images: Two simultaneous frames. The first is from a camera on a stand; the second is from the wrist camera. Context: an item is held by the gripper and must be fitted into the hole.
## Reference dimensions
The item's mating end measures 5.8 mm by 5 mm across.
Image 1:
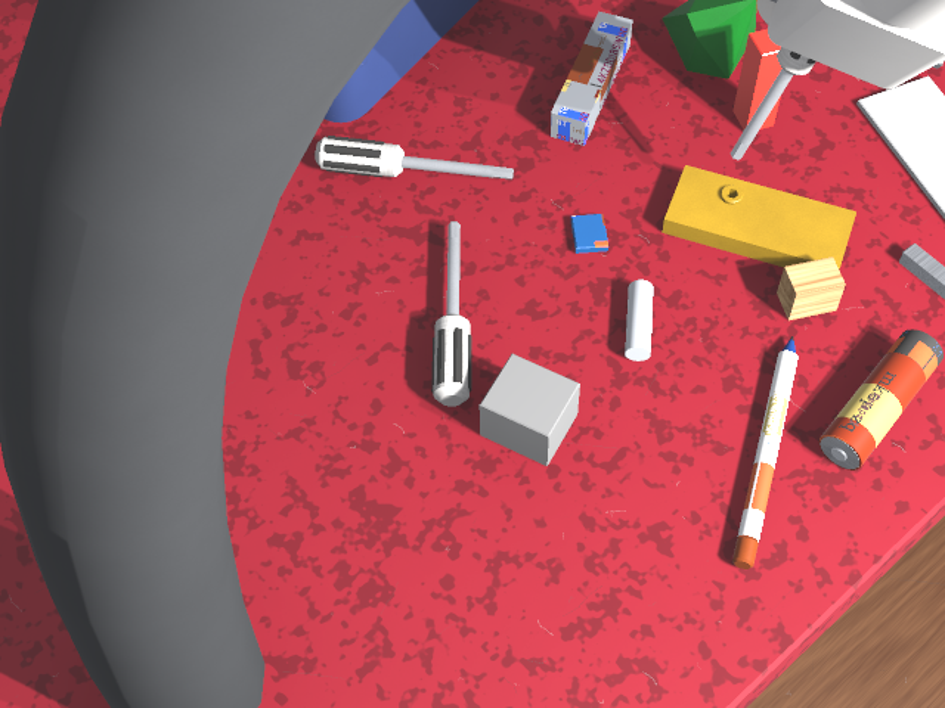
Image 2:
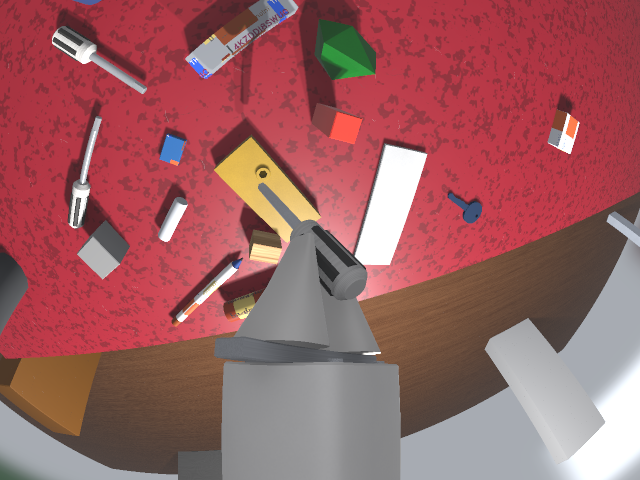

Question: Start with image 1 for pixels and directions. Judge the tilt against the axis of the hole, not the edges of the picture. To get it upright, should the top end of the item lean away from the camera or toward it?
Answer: toward

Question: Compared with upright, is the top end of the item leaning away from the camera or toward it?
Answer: away

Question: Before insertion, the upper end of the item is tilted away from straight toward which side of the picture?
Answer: Right

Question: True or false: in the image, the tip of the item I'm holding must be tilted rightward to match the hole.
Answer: True

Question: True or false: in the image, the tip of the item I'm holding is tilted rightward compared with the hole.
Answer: False

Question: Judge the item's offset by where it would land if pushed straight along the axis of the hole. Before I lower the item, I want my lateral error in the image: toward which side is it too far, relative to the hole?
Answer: The left.

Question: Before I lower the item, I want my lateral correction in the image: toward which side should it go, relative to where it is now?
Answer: The right.

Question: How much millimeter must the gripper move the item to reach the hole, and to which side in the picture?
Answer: 2.1 mm to the right
